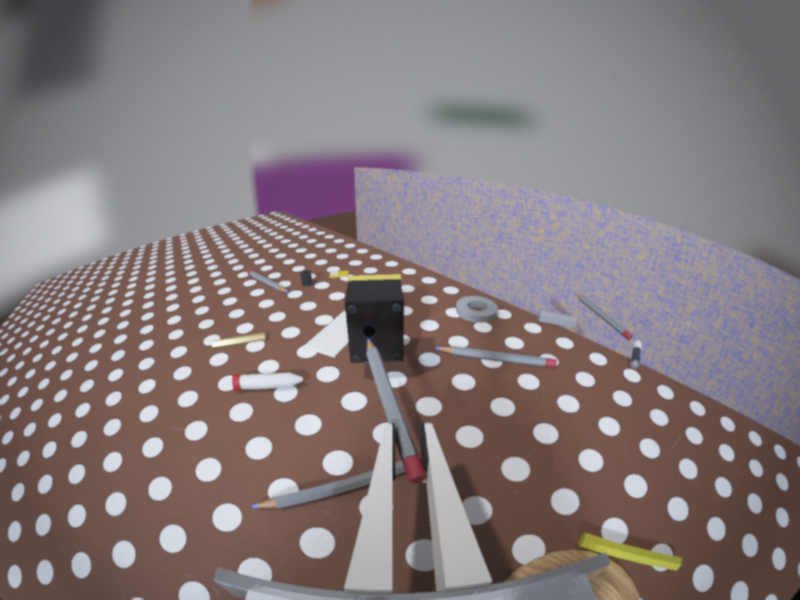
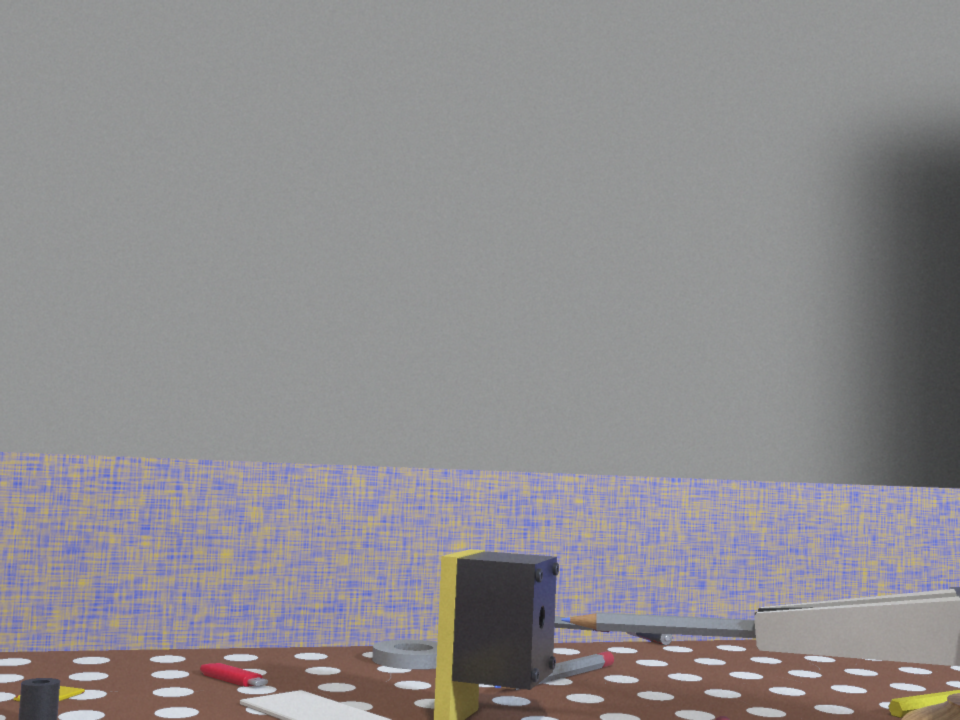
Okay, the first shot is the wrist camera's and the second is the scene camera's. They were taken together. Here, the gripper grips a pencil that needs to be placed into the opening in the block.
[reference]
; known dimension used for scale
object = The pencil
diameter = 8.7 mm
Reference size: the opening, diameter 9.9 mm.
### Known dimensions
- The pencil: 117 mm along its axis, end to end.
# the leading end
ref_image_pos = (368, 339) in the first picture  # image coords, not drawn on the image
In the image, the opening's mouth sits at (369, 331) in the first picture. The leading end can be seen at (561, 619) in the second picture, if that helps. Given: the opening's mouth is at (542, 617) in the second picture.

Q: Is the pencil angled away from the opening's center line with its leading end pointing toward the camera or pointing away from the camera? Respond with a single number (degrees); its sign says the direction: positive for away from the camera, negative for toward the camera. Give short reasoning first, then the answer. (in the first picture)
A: Leading end at (368, 339)
50 mm back along its center line: (383, 384)
If it were straight, that would be at (367, 387)
The difference has a component of 1.5 px toward the camera
At about 1.2 px/mm, that's 1.5 / 1.2 = 1.2 mm
Its back end leans asin(1.2 / 50) = 1° that way, so its leading end points away from the camera
Answer: +1
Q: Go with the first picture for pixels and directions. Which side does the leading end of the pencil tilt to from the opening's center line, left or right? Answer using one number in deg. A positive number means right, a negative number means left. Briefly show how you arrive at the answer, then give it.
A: Leading end at (368, 339)
50 mm back along its center line: (383, 384)
If it were straight, that would be at (367, 387)
The difference has a component of 16.1 px right
At about 1.68 px/mm, that's 16.1 / 1.68 = 9.6 mm
Its back end leans asin(9.6 / 50) = 11° that way, so its leading end points left
Answer: -11
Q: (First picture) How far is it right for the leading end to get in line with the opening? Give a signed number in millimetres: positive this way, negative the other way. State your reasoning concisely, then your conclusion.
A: Leading end at (368, 339), opening at (369, 331)
Gap along the axis ≈ 9.5 mm
Pushed straight in, it lands at (368, 332)
Its miss has a component of 0.9 px left
Scale that way ≈ 1.33 px/mm
Offset = 0.9 / 1.33 = 0.7 mm
Answer: +0.7
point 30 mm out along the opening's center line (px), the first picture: (369, 356)
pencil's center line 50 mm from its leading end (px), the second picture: (670, 625)
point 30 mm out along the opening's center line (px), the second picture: (605, 623)
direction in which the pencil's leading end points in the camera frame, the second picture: [-0.99, -0.02, 0.12]
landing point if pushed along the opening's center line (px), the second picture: (541, 617)
